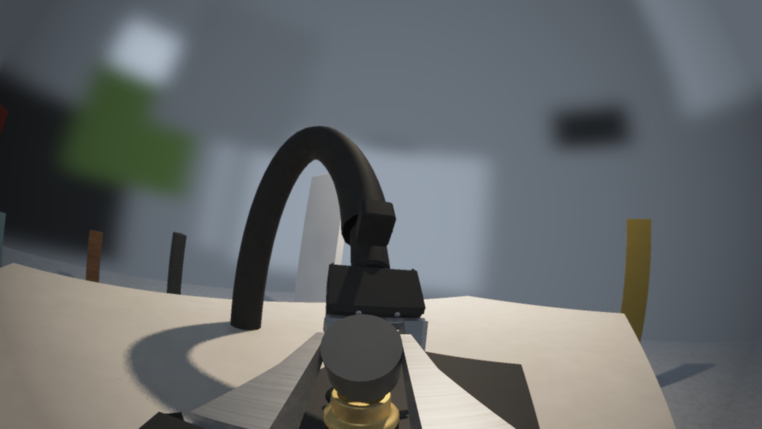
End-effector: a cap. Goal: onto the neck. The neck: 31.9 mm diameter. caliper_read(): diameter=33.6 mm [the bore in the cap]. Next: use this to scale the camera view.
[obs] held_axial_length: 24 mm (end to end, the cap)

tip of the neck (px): (361, 393)
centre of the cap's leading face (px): (363, 369)
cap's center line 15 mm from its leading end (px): (362, 355)
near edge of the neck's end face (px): (361, 407)
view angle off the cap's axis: 29°
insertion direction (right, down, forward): [-0.02, 0.99, -0.10]
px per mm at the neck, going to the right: 1.9
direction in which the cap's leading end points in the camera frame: [0.01, 0.86, 0.51]
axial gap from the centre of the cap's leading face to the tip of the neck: 14.9 mm
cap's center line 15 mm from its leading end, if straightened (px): (364, 343)
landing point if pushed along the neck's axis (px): (363, 393)
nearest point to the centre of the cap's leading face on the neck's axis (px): (361, 369)
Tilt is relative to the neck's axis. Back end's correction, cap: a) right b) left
a
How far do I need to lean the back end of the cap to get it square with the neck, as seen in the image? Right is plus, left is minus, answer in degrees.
3°
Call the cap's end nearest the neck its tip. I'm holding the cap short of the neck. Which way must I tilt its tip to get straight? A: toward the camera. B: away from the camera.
A
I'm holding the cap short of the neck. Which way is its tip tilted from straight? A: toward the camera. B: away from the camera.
B
